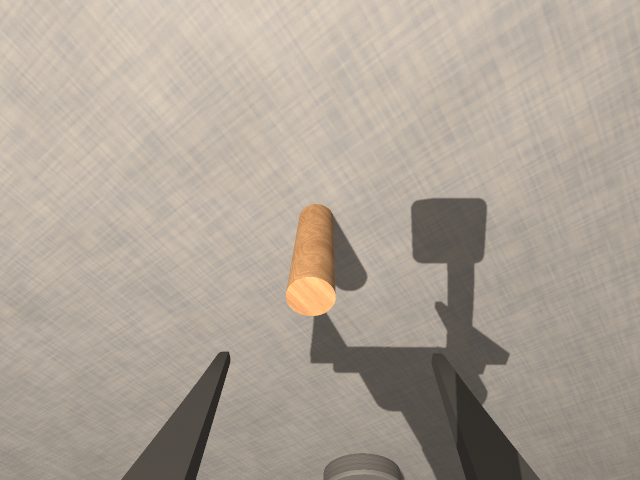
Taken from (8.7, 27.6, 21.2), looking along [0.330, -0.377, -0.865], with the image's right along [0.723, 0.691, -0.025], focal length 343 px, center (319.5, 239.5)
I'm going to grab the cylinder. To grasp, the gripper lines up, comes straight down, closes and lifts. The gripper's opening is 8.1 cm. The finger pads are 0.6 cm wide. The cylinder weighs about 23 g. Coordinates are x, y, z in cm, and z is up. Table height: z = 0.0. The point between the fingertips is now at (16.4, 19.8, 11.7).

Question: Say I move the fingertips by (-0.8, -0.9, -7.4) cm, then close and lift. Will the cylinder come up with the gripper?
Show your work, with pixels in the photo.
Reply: Open fingertips: (242, 258) and (379, 258)
Their height above the table: 4.3 cm
Way in: clear.
The fingers overlap it by 4.0 cm from their tips.
Width at the pads: 2.3 cm
Once gripped, the pads press on it head-on.
Weight: about 23 g
Center of mass: (314, 251), 0.4 cm horizontally from the middle of where it's gripped
The pads can hold that.
Answer: Yes

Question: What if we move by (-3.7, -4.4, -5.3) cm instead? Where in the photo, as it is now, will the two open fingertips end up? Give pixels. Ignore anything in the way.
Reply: (151, 284) and (298, 285)

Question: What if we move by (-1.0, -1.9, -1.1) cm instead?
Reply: (193, 346) and (377, 348)
